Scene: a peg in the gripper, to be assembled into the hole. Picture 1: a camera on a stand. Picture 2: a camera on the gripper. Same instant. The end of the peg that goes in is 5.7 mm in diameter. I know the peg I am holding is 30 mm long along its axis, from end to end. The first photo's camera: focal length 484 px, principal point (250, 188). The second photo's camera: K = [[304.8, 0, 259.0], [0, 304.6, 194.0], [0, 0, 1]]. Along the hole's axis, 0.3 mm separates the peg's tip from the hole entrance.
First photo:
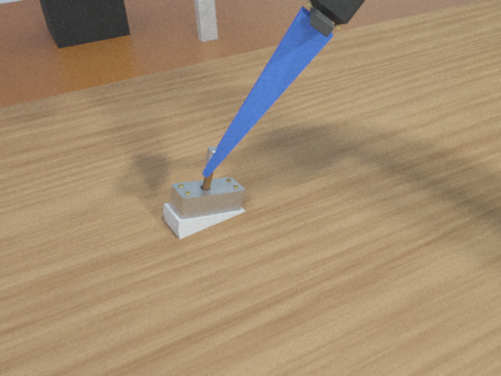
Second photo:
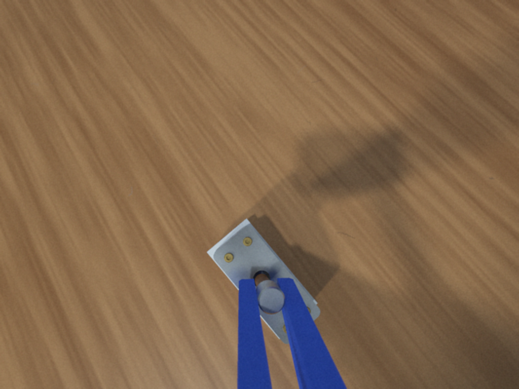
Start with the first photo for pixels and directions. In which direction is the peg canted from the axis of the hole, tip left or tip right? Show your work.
Tip at (206, 187)
30 mm back along its center line: (214, 149)
If it were straight, that would be at (212, 148)
The difference has a component of 2.1 px right
At about 1.49 px/mm, that's 2.1 / 1.49 = 1.4 mm
Its back end leans asin(1.4 / 30) = 3° that way, so its tip points left
Final answer: left

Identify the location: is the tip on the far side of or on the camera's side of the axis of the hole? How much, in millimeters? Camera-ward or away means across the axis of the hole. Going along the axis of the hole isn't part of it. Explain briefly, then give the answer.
Tip at (206, 187), hole at (205, 187)
Gap along the axis ≈ 0.3 mm
Pushed straight in, it lands at (206, 188)
Its miss has a component of 0.1 px towards the camera
Scale that way ≈ 0.66 px/mm
Offset = 0.1 / 0.66 = 0.2 mm
Final answer: 0.2 mm to the camera's side
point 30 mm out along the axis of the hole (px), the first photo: (211, 149)
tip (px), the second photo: (261, 280)
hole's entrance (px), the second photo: (261, 279)
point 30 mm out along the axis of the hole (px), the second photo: (271, 294)
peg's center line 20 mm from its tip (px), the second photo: (267, 292)
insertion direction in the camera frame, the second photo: [-0.10, 0.11, 0.99]
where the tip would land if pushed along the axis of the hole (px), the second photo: (261, 280)
